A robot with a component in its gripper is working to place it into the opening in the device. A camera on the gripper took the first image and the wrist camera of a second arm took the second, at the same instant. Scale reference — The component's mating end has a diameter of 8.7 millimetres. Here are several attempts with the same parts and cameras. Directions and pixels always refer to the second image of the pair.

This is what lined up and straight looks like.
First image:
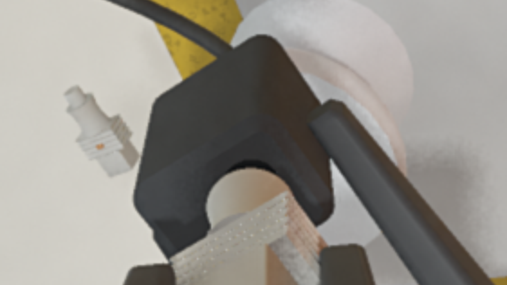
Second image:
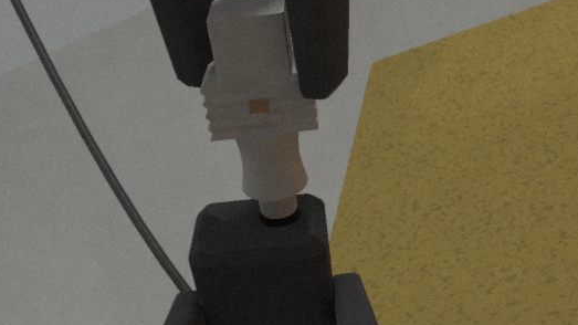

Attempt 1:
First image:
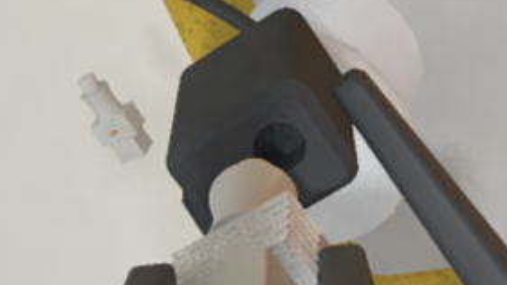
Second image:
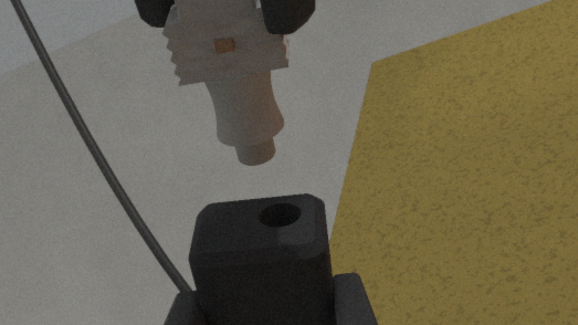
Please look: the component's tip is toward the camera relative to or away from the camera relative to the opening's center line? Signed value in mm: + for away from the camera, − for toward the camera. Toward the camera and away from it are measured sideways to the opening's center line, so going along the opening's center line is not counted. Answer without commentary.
3.5

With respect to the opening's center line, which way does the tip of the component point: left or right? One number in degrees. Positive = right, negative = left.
3.3

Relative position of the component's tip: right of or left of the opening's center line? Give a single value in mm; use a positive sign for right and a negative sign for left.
-2.9
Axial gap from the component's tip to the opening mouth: 14.4 mm
